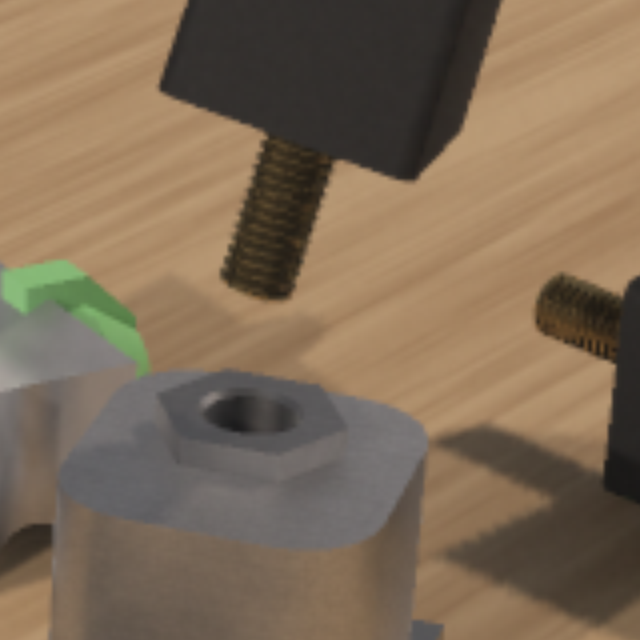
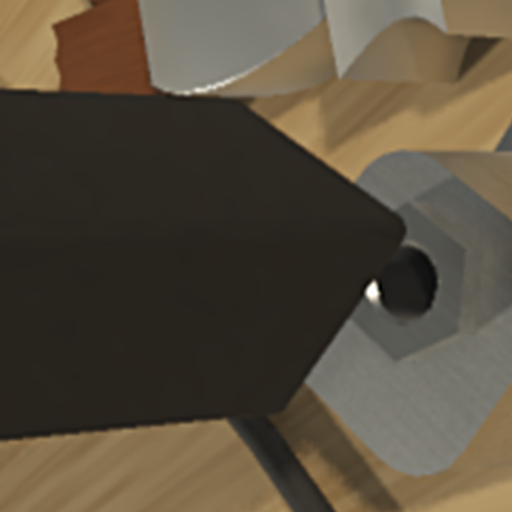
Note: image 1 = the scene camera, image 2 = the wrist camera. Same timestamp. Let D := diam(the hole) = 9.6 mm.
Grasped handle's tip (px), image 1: (254, 287)
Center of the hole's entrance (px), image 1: (251, 411)
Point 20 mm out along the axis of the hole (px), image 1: (264, 230)
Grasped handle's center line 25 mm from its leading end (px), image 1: (328, 60)
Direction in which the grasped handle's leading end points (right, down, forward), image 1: [-0.27, 0.91, 0.32]
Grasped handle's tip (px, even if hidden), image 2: (339, 252)
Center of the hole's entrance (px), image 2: (402, 282)
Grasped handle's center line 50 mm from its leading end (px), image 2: (87, 259)
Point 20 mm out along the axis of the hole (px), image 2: (284, 286)
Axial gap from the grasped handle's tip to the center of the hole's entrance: 11.9 mm
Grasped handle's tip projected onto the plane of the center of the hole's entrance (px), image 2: (408, 251)
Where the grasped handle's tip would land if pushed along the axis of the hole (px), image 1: (247, 393)

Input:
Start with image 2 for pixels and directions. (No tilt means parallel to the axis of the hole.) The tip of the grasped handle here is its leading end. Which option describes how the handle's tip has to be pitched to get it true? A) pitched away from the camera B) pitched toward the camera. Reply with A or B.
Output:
B

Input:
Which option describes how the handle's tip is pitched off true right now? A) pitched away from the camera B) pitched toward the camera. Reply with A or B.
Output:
A

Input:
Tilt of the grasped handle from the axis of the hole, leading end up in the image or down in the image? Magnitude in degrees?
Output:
0°

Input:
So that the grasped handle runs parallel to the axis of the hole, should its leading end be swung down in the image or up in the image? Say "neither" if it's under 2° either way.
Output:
neither

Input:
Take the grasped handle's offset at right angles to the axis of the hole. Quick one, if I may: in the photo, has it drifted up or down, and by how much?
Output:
Up, 3.9 mm

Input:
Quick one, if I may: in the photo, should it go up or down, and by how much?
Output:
Down, 3.9 mm

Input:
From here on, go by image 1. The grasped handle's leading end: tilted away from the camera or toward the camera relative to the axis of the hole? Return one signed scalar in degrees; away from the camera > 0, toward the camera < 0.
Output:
-6

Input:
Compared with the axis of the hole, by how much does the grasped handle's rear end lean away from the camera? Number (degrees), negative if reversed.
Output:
6
